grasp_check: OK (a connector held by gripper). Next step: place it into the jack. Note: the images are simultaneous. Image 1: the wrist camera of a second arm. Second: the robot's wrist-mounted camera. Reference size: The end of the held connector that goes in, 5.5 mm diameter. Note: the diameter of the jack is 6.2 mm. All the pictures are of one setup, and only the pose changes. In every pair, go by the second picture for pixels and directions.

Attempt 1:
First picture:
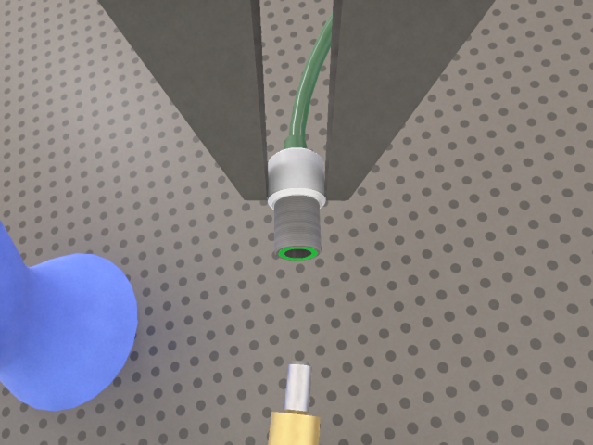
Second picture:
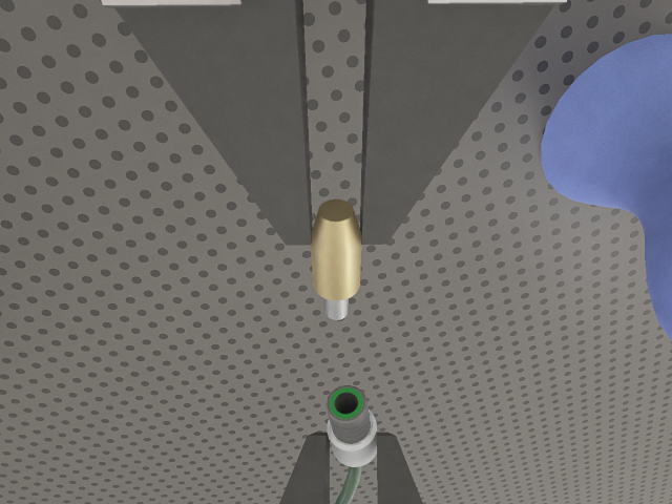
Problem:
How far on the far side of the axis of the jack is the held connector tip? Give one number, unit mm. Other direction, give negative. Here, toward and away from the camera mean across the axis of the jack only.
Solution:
11.5
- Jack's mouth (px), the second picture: [346, 403]

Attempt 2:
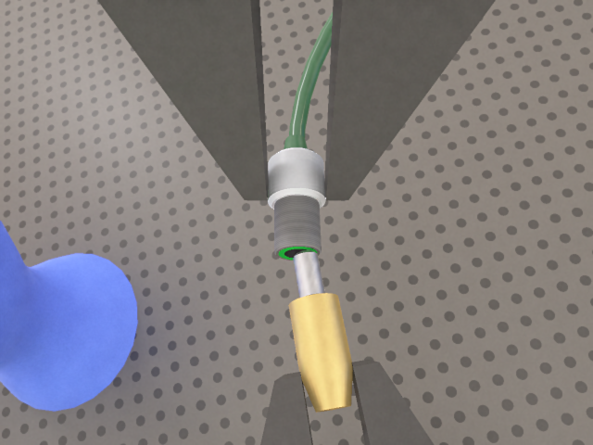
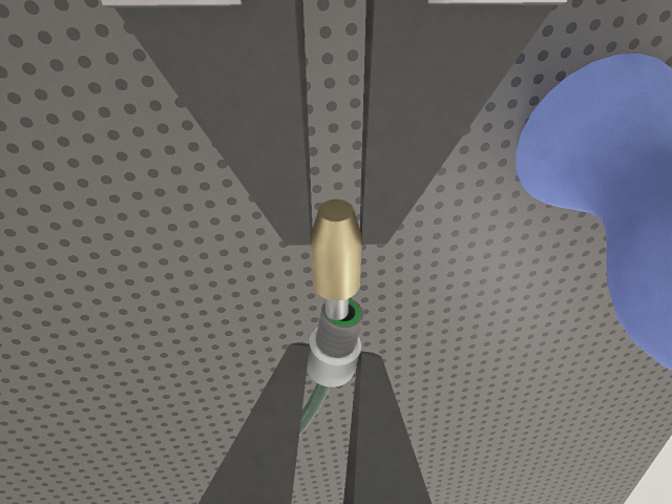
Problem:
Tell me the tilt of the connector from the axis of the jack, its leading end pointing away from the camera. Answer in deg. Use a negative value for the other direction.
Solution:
2
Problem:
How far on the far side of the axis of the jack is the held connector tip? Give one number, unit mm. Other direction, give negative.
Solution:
-1.3
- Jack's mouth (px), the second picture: [342, 311]

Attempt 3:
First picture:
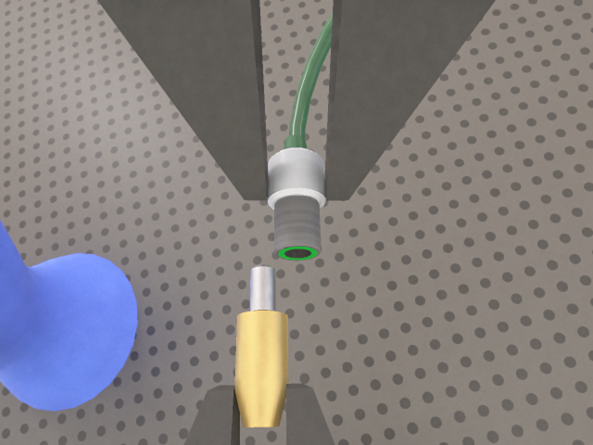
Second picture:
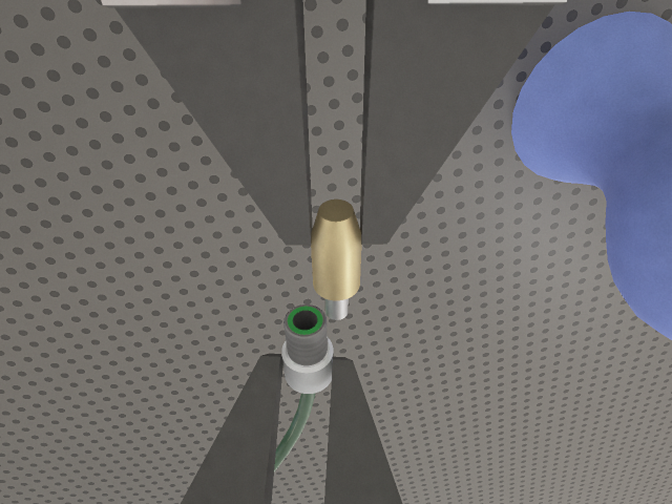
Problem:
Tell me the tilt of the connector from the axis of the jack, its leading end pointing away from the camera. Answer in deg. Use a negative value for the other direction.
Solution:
0
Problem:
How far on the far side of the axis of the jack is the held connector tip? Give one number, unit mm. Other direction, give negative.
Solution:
-0.6
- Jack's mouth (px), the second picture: [305, 320]

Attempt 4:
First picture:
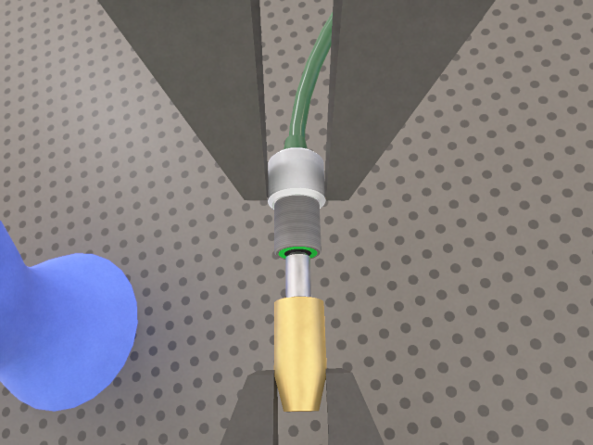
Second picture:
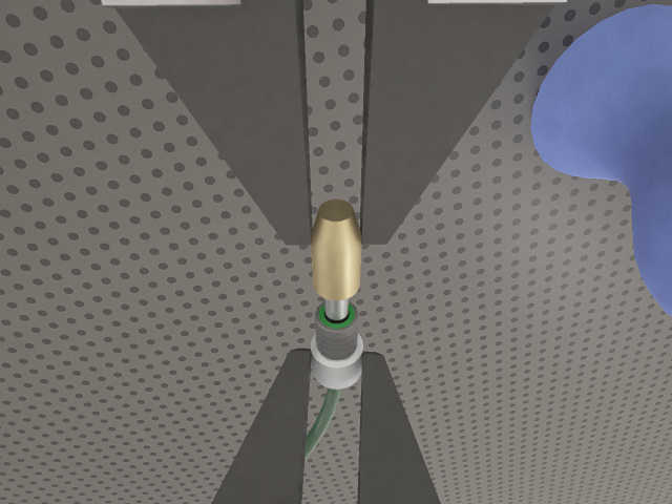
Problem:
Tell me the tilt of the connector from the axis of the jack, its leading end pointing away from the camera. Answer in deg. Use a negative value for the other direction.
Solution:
0
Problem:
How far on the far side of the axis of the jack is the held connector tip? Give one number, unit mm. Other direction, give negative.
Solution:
0.0
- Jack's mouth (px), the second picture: [336, 313]

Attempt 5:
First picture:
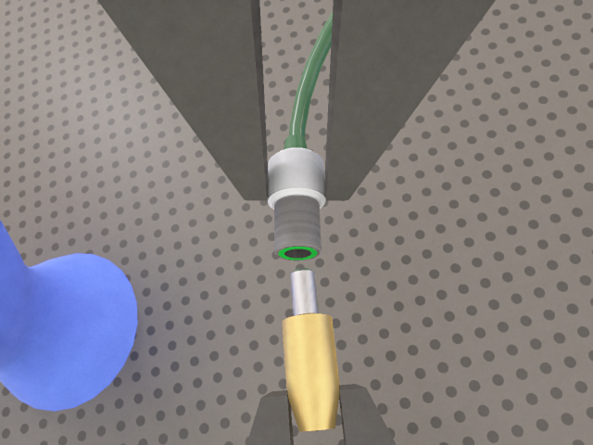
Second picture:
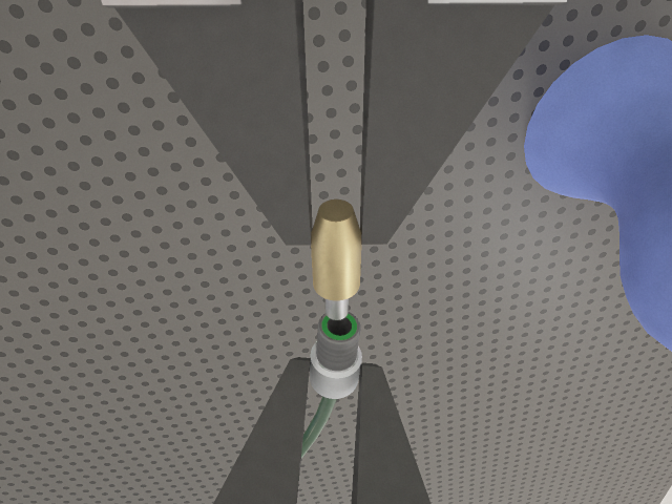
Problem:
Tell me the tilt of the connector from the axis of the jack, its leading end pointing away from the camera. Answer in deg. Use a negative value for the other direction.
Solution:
0
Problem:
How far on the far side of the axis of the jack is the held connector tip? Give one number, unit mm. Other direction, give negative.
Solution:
0.8
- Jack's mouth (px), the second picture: [339, 325]
